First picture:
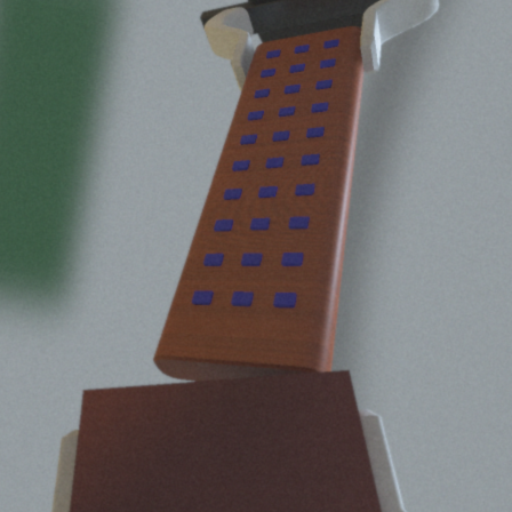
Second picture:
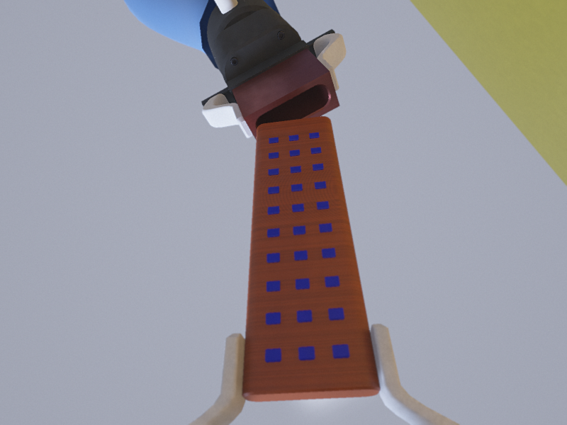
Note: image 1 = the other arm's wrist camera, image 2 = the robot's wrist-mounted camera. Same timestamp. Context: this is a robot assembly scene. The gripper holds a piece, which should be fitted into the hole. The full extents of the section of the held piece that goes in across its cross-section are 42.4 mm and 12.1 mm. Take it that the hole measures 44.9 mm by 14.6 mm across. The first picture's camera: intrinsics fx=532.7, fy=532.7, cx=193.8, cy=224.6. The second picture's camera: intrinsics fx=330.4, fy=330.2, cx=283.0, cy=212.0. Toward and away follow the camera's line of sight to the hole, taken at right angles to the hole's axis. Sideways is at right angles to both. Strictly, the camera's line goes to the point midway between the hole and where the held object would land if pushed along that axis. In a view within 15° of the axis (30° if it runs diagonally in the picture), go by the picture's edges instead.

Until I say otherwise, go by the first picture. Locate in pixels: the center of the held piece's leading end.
(235, 375)

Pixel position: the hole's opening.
(218, 402)

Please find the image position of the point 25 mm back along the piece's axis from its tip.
(255, 286)

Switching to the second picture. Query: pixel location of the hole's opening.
(293, 111)

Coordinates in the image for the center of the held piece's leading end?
(293, 128)

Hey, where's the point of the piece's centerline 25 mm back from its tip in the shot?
(295, 157)

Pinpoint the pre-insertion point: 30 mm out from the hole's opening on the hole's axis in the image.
(310, 138)

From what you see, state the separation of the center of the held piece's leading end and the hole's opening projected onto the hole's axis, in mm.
8

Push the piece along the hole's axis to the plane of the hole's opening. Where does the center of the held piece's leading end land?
(289, 121)

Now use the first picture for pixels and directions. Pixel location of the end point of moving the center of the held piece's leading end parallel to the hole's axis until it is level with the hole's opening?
(238, 409)

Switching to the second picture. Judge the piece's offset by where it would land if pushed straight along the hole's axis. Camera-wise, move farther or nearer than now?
Nearer

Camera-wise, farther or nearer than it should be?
Farther

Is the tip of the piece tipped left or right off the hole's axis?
right

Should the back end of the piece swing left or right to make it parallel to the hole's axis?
right

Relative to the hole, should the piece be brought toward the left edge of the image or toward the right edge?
It should be brought toward the right edge.

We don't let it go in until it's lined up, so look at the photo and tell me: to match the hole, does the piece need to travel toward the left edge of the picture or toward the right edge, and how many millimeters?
Toward the right edge, 5 mm

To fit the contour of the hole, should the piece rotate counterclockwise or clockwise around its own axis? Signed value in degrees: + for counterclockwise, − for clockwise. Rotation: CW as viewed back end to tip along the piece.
14

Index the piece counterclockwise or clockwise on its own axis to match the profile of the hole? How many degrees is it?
14 degrees counterclockwise
